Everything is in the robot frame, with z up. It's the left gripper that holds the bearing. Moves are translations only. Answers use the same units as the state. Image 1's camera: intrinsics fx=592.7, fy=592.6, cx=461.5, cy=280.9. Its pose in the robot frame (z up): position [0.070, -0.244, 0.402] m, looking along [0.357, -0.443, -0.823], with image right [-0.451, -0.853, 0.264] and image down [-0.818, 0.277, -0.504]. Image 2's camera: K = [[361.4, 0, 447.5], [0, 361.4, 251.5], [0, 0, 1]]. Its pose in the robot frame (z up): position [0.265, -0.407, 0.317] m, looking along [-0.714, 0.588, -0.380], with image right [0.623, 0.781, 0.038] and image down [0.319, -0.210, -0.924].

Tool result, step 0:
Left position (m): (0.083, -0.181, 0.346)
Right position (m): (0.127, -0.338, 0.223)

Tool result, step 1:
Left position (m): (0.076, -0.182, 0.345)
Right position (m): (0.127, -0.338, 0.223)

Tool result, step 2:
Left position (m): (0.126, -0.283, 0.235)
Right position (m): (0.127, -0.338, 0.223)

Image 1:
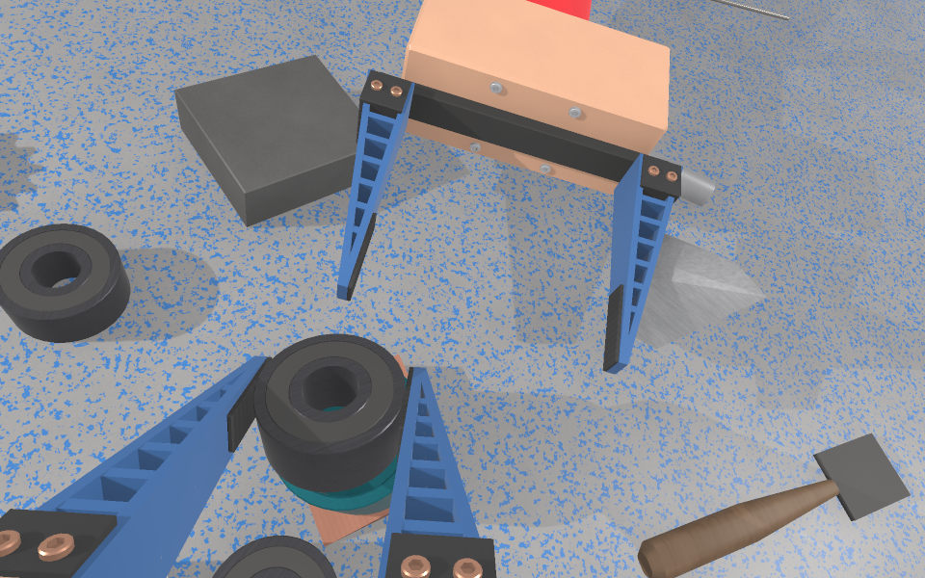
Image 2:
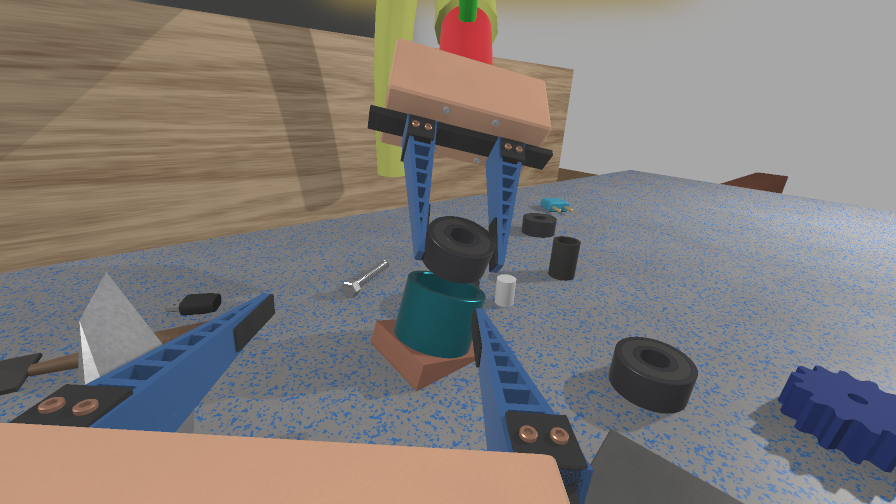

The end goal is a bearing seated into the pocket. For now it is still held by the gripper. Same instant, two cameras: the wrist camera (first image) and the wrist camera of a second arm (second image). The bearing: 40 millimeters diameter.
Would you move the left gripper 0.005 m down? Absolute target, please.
(0.126, -0.283, 0.230)
